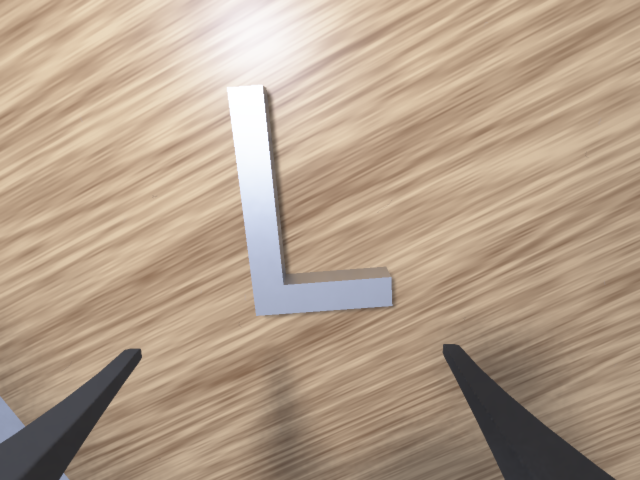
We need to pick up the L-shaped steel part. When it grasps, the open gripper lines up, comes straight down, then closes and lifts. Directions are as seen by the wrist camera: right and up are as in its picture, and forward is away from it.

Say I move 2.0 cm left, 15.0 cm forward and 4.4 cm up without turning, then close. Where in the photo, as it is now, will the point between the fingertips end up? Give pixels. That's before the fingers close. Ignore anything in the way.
[277, 231]

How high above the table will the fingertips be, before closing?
3.0 cm

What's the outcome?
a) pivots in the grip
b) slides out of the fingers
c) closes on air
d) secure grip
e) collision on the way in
c

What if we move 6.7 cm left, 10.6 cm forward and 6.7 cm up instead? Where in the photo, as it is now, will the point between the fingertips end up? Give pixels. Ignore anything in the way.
[191, 192]

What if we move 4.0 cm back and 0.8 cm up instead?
[282, 359]
